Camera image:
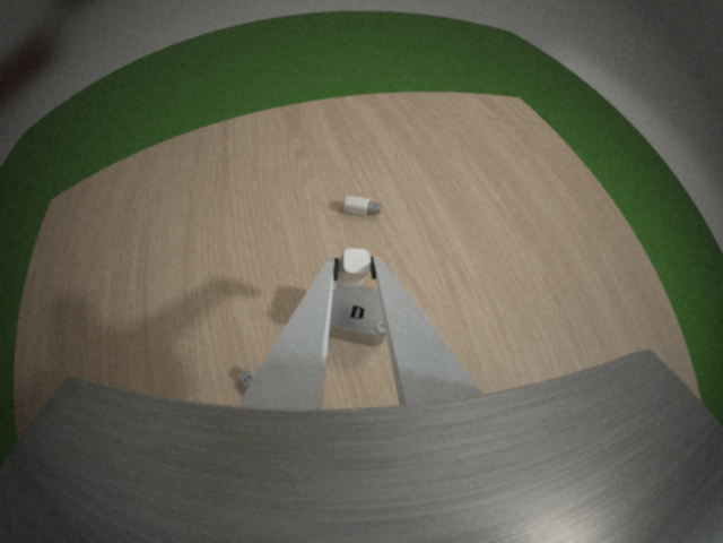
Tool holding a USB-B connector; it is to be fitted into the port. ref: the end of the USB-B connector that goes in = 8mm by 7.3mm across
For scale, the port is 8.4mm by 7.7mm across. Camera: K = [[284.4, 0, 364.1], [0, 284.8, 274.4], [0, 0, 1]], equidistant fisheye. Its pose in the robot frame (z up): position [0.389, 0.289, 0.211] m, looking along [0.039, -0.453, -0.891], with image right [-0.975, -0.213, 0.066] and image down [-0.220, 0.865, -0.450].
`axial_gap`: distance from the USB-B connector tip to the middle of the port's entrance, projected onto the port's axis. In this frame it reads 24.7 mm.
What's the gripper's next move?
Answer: Swing the USB-B connector's tail end 10.8° to the left and 6.5° away from the viewer, pivoting on its tip. Twist it 15.4° clockwise, as seen from its tail end. Shift the USB-B connector 9 mm to the right and 8 mm toward the viewer. Then slide it straight in.

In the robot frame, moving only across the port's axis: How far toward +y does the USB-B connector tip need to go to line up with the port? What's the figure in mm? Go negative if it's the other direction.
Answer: 7

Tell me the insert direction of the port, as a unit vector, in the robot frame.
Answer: [0.00, 0.00, -1.00]

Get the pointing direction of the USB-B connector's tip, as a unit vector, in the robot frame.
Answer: [0.20, -0.08, -0.98]

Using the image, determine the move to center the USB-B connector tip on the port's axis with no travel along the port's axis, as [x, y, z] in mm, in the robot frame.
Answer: [-10.1, 6.5, 0.0]
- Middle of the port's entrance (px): [357, 312]
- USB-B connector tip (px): [344, 282]
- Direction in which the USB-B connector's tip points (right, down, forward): [-0.25, 0.33, 0.91]
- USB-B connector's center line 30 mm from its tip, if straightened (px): [344, 253]
